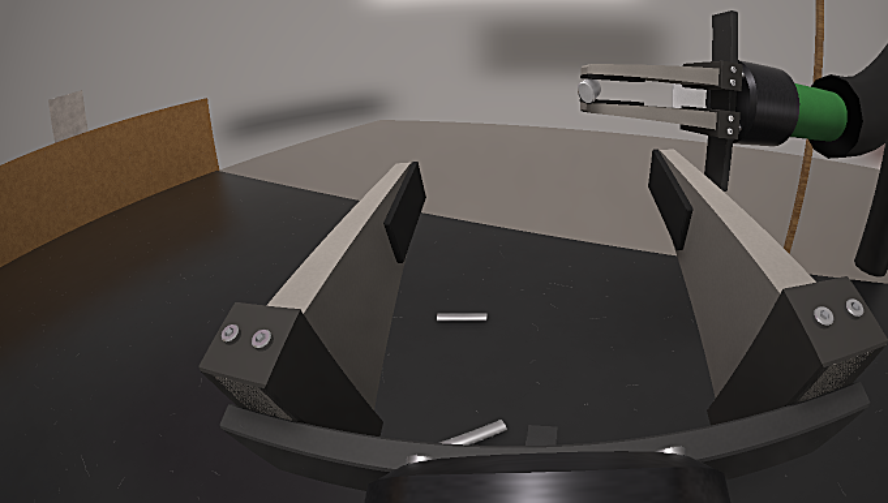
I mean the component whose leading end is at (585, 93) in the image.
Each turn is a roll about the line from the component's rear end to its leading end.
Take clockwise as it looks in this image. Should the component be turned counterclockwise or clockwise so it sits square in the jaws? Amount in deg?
Clockwise, 26°
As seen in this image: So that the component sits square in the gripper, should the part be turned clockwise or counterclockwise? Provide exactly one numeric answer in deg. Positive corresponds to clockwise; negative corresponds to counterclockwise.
26
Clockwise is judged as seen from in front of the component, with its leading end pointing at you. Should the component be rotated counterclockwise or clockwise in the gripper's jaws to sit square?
Clockwise
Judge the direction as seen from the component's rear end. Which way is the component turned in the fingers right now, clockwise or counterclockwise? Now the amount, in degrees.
Clockwise, 26°
